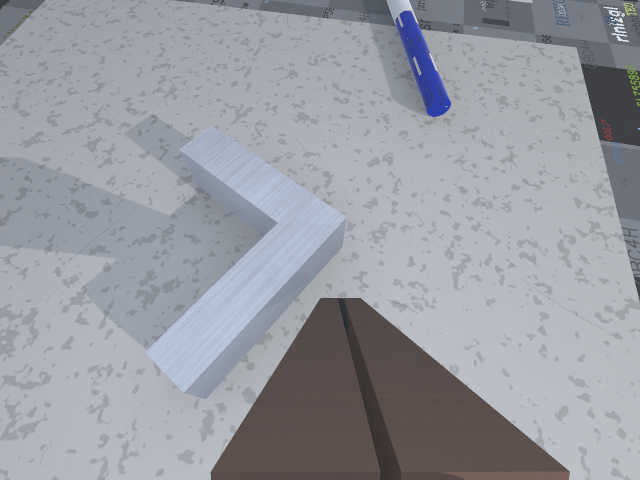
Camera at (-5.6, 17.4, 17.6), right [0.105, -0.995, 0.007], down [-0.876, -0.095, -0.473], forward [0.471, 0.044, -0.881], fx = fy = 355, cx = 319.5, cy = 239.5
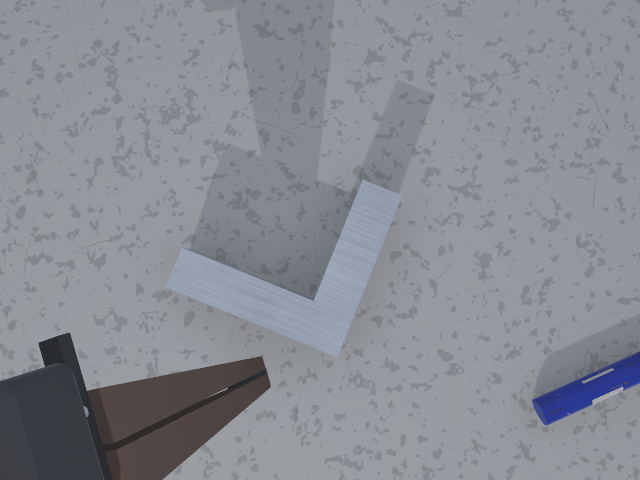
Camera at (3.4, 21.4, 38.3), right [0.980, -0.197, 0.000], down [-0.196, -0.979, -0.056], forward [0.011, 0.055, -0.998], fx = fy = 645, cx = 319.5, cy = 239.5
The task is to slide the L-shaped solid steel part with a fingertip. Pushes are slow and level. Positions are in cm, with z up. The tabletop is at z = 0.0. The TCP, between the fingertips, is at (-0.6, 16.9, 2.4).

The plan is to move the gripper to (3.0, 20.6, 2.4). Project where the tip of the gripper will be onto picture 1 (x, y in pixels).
(271, 226)

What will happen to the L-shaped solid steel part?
It slides, and turns counterclockwise by about 10° (seen from above).

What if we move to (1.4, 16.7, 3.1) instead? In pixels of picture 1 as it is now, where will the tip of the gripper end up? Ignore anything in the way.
(349, 256)

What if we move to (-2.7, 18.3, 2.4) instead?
(302, 348)

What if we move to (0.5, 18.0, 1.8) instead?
(318, 283)
